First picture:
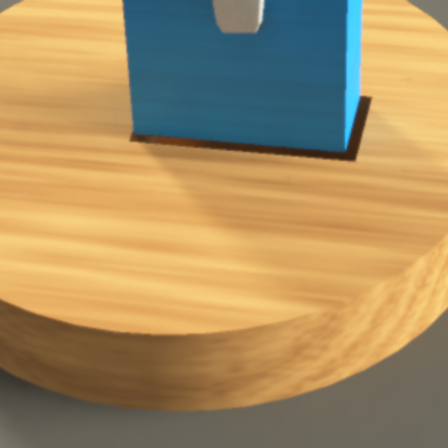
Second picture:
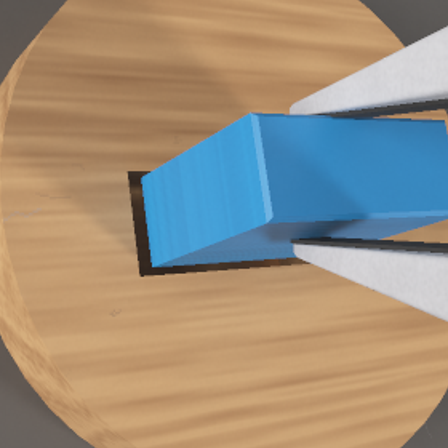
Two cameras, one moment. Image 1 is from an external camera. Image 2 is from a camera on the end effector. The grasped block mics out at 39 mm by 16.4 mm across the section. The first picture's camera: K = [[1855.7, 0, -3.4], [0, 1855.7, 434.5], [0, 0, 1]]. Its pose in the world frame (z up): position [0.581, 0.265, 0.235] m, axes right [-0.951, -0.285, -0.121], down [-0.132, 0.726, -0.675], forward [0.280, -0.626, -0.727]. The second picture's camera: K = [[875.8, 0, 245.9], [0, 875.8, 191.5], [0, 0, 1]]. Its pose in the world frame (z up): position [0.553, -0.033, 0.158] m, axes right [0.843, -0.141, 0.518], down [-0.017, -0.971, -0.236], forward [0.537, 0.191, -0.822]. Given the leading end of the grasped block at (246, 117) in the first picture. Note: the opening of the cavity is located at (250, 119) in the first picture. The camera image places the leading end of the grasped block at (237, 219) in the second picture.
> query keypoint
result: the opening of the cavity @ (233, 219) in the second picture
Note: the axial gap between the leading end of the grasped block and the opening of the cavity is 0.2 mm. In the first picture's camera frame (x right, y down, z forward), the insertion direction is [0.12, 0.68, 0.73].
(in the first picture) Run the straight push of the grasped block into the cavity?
Yes. It's lined up and straight, so slide it straight in.

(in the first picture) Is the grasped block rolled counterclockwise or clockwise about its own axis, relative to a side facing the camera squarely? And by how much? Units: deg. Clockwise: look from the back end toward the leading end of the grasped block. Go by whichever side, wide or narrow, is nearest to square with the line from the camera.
clockwise, 13°
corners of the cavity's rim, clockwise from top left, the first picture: (152, 78), (372, 96), (355, 162), (128, 141)
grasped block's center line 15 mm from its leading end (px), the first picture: (244, 51)
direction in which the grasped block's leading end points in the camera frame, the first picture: [0.12, 0.68, 0.73]
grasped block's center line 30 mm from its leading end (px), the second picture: (331, 180)
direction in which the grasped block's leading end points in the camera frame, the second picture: [-0.52, 0.24, 0.82]
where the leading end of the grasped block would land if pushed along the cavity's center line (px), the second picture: (236, 219)
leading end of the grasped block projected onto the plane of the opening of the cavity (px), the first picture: (246, 118)
